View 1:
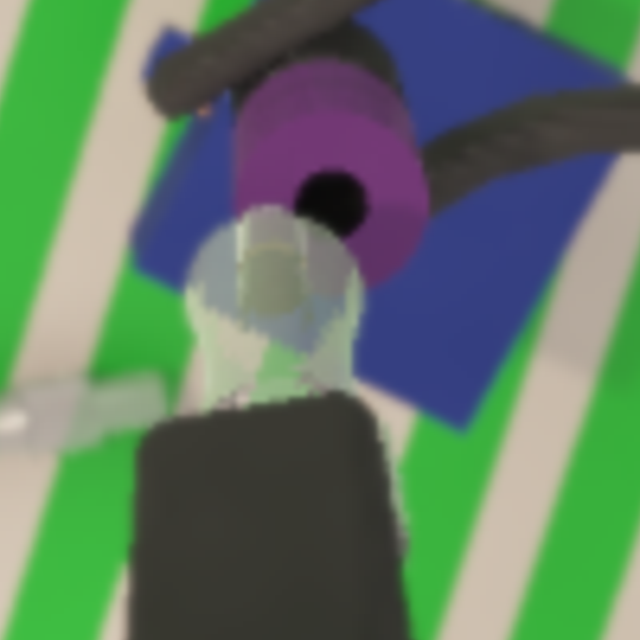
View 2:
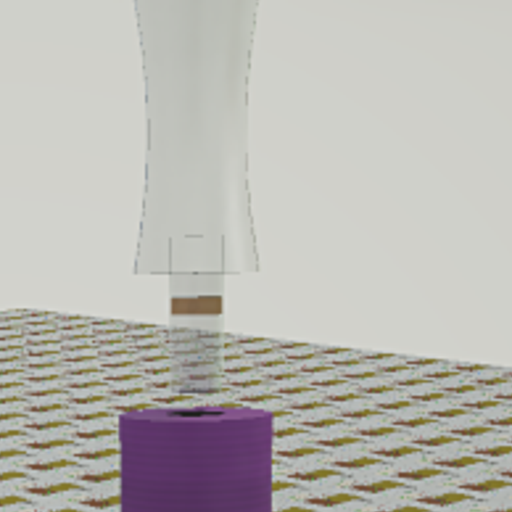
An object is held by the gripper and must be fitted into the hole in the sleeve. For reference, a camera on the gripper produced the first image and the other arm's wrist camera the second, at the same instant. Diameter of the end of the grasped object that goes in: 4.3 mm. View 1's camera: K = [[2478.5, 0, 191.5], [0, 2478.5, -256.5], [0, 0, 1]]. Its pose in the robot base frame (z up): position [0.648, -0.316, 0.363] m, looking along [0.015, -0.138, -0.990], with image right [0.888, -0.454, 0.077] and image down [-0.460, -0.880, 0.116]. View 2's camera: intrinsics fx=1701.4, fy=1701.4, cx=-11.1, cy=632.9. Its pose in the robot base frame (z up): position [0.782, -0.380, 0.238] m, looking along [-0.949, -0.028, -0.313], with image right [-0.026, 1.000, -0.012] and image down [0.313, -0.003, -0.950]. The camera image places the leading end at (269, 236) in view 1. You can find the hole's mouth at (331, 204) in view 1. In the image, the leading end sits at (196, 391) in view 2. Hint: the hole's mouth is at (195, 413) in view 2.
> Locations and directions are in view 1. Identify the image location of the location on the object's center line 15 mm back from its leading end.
(276, 333)
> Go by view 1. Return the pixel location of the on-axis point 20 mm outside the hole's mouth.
(349, 334)
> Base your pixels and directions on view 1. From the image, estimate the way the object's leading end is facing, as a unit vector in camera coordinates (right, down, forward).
[0.01, -0.18, 0.98]
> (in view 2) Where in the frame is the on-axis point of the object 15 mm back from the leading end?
(196, 205)
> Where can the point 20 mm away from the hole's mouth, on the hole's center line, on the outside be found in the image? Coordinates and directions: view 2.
(195, 157)
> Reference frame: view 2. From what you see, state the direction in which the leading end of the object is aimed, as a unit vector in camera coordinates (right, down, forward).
[0.03, 0.98, 0.22]
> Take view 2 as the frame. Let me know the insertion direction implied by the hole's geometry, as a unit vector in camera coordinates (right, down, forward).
[0.03, 0.98, 0.22]
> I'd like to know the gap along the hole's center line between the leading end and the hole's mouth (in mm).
1.5 mm
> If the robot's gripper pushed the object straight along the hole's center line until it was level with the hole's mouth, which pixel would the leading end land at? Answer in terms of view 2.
(196, 409)
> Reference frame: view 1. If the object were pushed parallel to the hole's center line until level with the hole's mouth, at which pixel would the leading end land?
(269, 227)
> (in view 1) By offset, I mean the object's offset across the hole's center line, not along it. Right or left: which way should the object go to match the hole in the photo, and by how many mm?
Right, 4.1 mm
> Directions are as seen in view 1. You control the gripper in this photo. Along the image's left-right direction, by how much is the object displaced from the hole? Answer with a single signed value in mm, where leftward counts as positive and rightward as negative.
+4.1 mm
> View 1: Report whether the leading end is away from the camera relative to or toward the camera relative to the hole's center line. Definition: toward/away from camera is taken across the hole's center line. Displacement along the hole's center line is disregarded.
Away
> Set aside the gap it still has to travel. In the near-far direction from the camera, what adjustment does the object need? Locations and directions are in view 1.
Move it nearer the camera.
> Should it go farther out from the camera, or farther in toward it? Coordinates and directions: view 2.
Farther in toward the camera, 4.2 mm.
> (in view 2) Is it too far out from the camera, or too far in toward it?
Too far out from the camera, 4.2 mm.
